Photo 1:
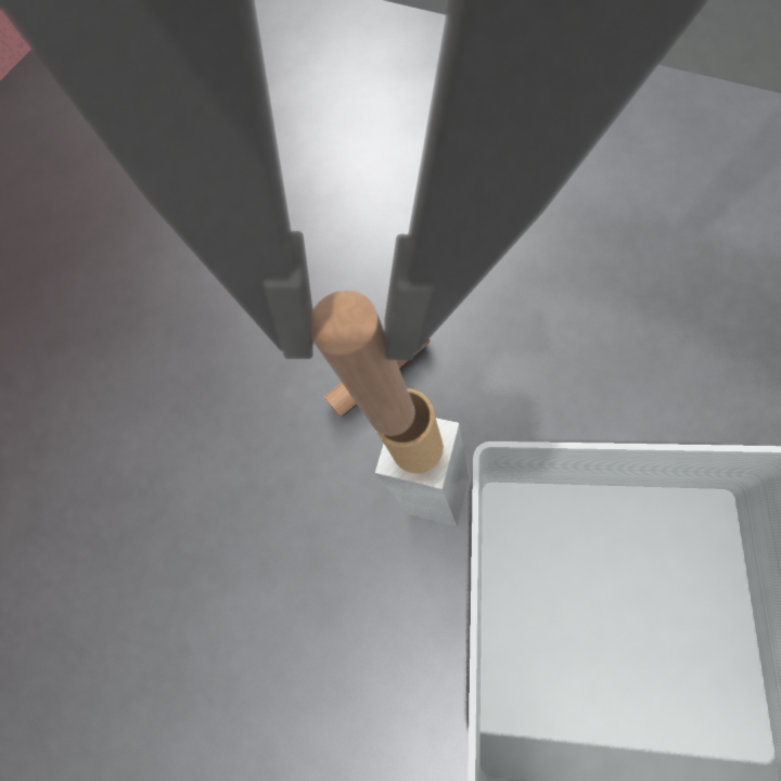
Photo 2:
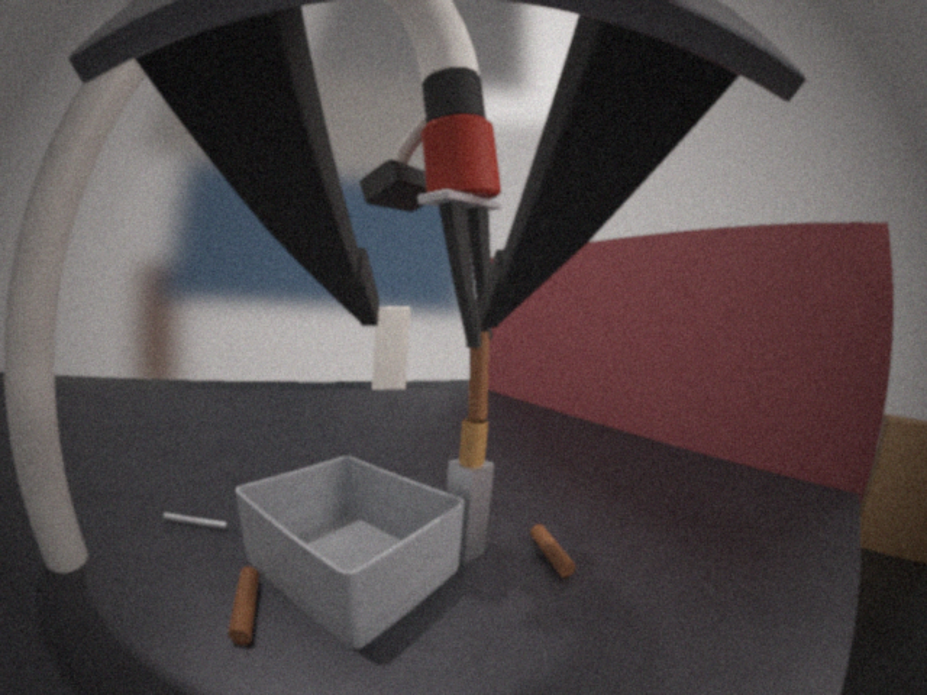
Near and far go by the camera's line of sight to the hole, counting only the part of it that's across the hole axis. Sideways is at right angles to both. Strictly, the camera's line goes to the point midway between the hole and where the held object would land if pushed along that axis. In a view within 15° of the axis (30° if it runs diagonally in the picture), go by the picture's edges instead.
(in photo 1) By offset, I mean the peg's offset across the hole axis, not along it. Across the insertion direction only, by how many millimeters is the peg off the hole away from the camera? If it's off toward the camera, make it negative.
+1.6 mm
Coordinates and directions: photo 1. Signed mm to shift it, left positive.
-3.0 mm
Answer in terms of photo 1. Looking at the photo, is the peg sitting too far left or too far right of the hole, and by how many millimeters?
Too far left, 3.0 mm
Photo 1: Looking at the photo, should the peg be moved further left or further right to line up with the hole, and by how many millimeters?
Further right, 3.0 mm
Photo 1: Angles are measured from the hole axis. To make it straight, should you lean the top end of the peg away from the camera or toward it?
away
